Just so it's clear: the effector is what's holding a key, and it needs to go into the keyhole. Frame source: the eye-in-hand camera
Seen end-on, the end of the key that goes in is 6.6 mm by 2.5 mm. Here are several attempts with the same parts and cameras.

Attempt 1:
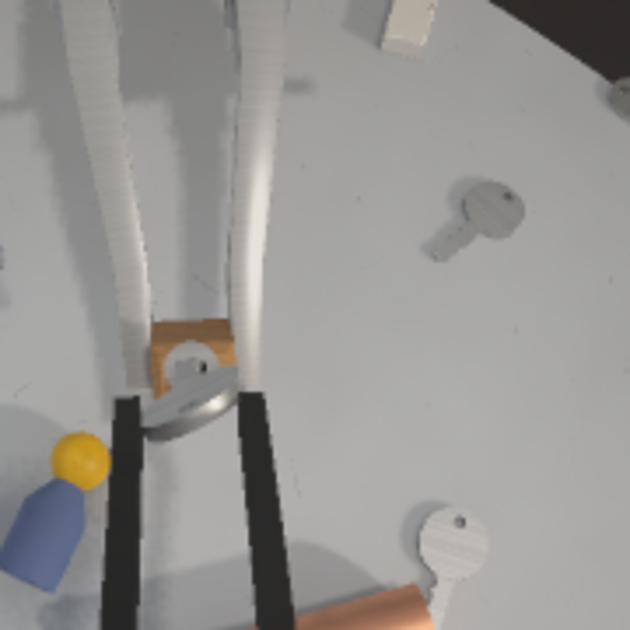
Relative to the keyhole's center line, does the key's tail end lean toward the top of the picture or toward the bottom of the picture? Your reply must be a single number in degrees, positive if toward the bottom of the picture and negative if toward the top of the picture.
0

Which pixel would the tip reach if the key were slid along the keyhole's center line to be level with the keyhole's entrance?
(189, 357)

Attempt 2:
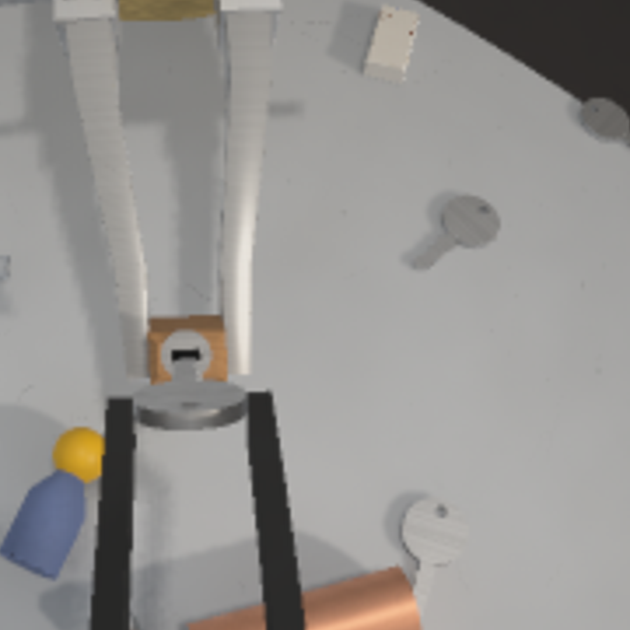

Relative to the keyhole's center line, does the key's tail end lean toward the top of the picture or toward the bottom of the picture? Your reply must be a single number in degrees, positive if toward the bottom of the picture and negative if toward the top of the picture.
3

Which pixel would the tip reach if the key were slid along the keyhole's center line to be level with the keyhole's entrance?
(186, 344)

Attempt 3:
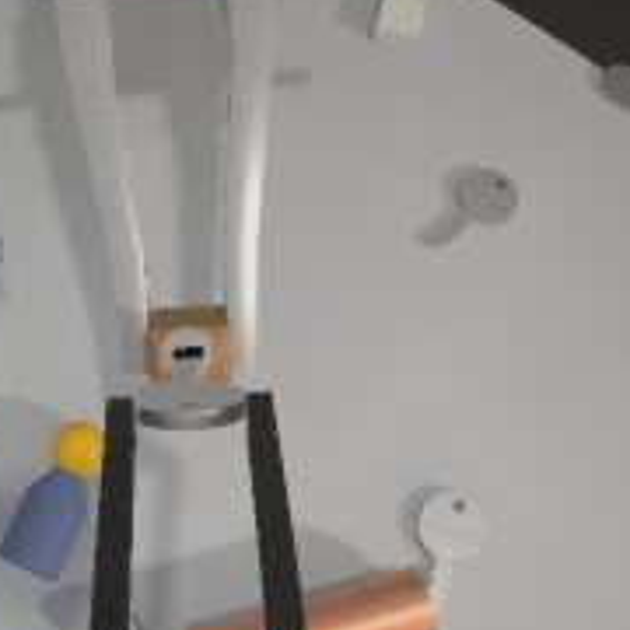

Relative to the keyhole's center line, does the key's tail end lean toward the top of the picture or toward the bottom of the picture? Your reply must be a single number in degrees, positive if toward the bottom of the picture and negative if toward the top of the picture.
0

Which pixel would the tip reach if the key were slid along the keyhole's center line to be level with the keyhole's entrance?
(187, 353)

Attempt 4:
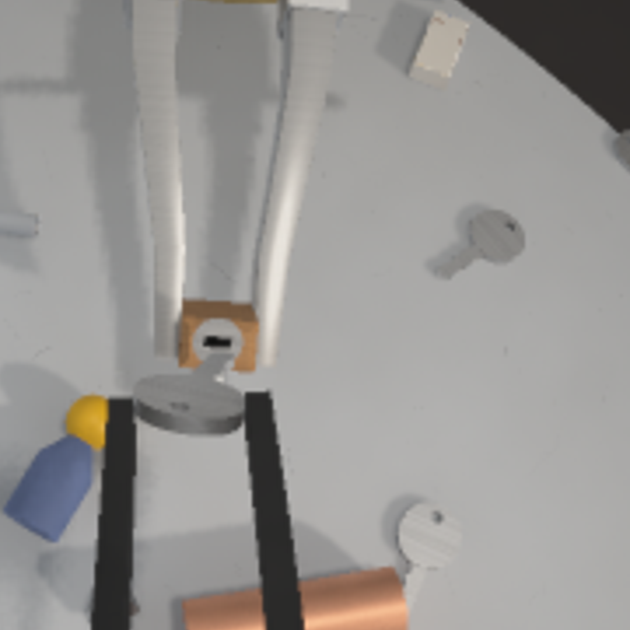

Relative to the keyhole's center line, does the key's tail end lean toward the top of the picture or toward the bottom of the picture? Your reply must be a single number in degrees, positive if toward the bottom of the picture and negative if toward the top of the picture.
3

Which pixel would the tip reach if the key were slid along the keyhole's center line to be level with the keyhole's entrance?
(221, 329)

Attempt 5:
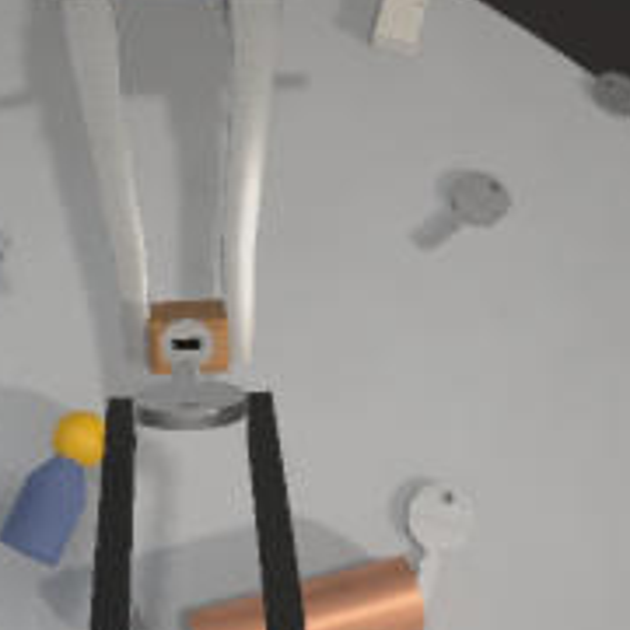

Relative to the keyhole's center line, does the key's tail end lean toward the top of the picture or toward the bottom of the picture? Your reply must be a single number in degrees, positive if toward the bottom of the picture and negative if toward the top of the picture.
0

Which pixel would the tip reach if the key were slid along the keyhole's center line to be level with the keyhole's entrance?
(187, 344)

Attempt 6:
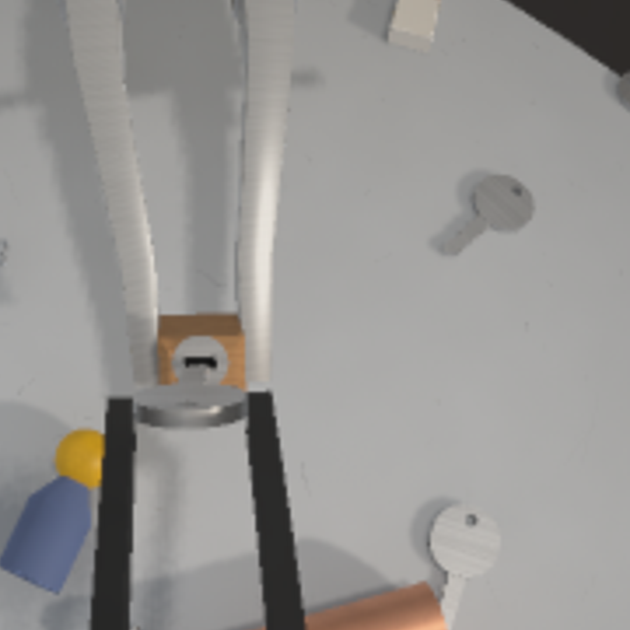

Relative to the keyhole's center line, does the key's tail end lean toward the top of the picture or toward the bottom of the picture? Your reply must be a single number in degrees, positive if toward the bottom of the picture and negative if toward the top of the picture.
-2

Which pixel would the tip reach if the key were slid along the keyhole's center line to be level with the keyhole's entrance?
(200, 368)

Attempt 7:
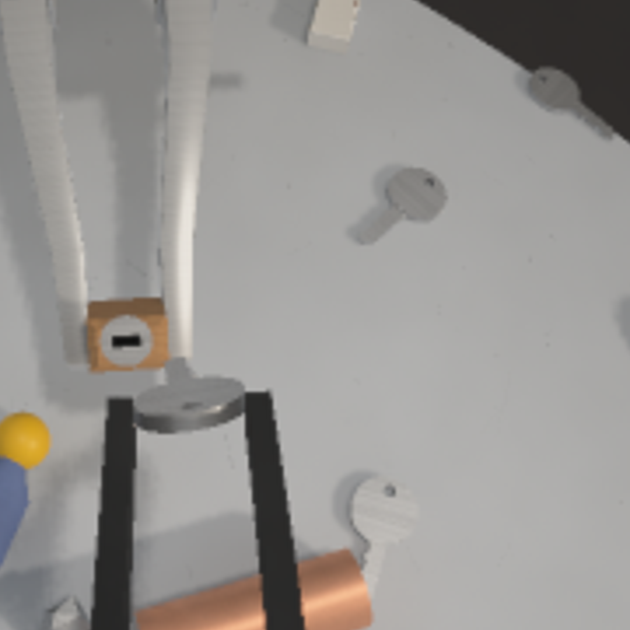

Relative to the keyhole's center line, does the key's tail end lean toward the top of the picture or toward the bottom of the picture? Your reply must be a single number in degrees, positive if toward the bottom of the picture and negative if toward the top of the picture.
1

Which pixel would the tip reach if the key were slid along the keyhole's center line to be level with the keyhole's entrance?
(172, 343)

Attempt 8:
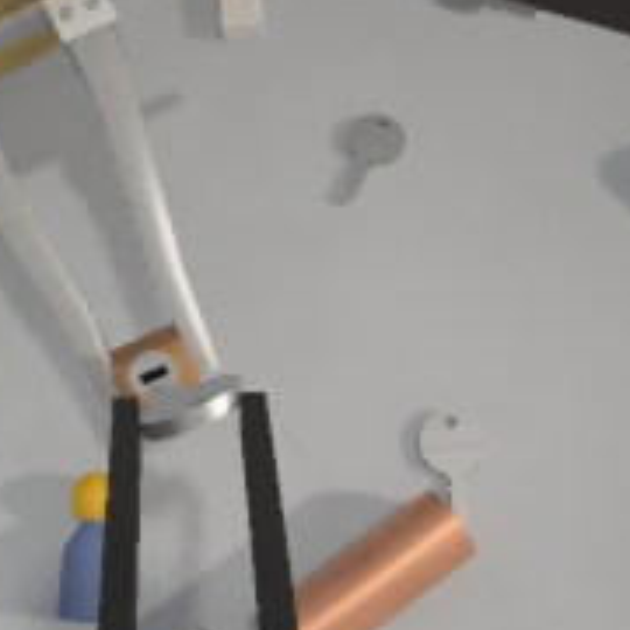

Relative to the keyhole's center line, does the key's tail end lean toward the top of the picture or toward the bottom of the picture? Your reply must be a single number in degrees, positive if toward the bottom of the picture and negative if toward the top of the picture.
-7

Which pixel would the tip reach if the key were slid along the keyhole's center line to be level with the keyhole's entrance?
(150, 366)
